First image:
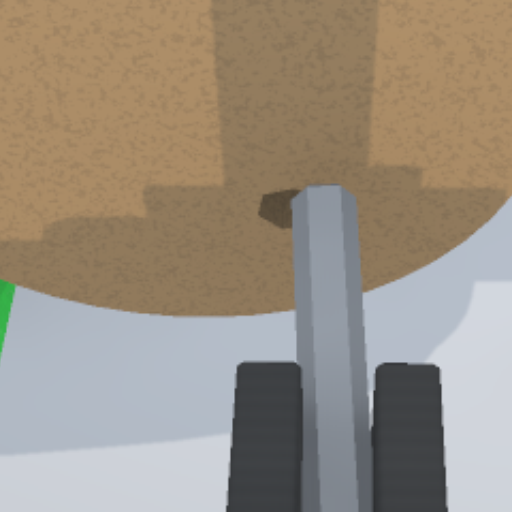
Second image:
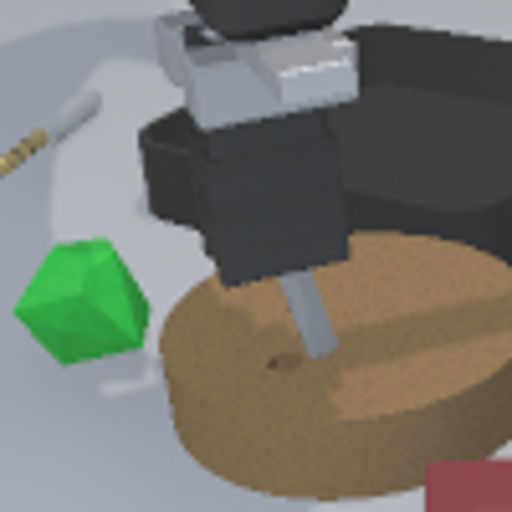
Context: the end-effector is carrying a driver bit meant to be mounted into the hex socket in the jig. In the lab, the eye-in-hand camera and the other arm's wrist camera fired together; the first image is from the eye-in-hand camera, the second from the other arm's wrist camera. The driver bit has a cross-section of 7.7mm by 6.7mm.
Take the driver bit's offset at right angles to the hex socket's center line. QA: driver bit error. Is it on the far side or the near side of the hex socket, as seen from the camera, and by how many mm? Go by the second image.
Near side, 3 mm

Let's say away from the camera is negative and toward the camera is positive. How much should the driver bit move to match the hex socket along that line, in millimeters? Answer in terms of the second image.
-3 mm

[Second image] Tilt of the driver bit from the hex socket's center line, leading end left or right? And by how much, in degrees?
Right, 12°

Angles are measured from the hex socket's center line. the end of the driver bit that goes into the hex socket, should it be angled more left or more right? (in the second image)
left

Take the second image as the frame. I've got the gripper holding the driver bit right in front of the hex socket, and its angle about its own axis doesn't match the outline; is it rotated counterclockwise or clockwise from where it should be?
It's rotated 18° clockwise from where it should be.

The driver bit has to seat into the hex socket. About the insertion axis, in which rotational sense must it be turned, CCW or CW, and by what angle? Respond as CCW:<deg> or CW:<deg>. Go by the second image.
CCW:18

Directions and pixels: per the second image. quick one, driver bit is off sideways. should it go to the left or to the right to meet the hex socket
to the left

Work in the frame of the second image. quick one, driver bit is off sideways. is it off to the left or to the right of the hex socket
to the right

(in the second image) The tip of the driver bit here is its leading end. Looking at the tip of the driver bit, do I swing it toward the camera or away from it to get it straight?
Toward

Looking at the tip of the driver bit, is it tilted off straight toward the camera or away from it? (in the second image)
Away

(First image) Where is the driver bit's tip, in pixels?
(323, 195)

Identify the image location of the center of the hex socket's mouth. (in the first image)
(289, 209)

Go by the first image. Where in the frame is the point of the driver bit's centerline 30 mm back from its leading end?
(335, 445)

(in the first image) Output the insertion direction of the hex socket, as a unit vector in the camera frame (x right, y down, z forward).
[0.02, -0.79, 0.61]

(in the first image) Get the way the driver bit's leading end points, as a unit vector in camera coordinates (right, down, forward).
[-0.04, -0.90, 0.43]

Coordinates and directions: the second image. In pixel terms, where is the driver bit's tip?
(322, 348)

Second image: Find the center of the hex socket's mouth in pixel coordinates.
(285, 362)

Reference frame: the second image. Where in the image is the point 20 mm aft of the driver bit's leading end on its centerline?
(294, 276)

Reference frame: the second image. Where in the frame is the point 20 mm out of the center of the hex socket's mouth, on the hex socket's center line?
(274, 282)

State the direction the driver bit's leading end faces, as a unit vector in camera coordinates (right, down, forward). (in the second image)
[0.23, 0.76, 0.61]

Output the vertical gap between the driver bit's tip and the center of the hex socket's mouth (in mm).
4 mm

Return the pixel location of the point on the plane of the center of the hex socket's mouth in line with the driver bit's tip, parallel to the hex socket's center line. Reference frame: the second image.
(324, 363)

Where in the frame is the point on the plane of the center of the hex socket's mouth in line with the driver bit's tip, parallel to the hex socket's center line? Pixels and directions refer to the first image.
(324, 170)
